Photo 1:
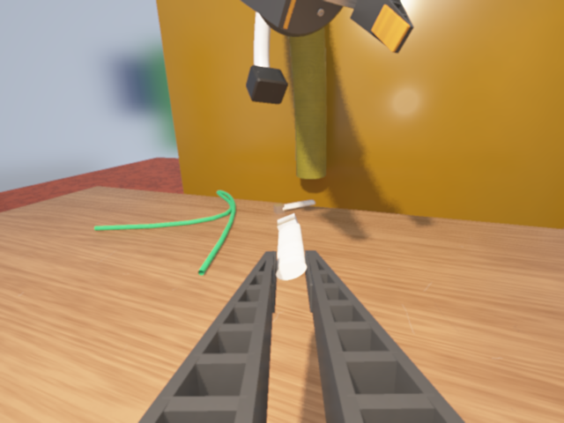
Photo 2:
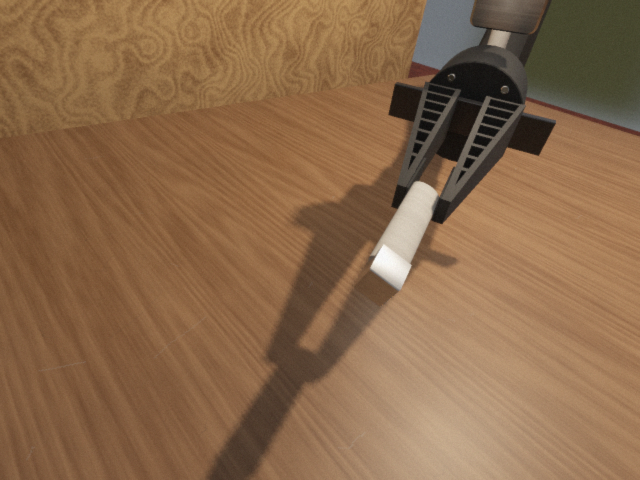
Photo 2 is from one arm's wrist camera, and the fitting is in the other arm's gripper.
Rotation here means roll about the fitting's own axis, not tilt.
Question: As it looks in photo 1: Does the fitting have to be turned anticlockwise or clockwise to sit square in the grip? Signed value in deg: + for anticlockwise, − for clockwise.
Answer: -21
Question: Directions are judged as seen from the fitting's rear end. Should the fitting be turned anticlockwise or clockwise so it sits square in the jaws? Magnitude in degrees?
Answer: 21 degrees clockwise
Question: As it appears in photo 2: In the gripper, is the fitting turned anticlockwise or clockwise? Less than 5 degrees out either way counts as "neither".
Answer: clockwise
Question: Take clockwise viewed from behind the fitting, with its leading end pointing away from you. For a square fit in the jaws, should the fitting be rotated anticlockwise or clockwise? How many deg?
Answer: 21 degrees clockwise
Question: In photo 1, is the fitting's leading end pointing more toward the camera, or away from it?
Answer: away
